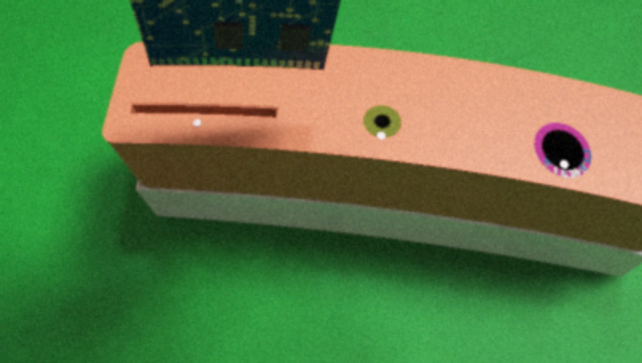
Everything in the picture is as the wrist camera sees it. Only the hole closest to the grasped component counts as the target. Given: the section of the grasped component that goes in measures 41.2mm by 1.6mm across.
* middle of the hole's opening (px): (200, 109)
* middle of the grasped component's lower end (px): (236, 64)
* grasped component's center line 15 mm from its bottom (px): (235, 30)
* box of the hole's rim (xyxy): [128, 104, 276, 116]
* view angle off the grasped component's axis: 30°
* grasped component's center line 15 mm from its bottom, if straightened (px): (224, 25)
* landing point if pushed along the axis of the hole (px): (252, 114)

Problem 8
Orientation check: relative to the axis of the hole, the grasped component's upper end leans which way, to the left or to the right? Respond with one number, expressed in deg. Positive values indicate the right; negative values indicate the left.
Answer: 7

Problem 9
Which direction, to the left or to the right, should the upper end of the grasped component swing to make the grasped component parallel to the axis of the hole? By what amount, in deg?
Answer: left, 7°

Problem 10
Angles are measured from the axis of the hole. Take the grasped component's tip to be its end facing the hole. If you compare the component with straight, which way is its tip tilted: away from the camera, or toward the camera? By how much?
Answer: Away from the camera, 9 degrees

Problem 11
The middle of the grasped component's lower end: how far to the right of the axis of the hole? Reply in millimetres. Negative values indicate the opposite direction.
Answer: 12.8

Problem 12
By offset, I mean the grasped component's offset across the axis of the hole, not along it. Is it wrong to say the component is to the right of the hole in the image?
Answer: No

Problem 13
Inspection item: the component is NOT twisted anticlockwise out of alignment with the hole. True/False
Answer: False

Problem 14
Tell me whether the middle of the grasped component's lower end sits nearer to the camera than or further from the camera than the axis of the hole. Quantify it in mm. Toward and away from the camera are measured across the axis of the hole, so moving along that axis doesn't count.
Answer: nearer, 7.7 mm

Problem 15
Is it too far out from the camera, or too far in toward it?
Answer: Too far in toward the camera, 7.7 mm.
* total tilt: 11°
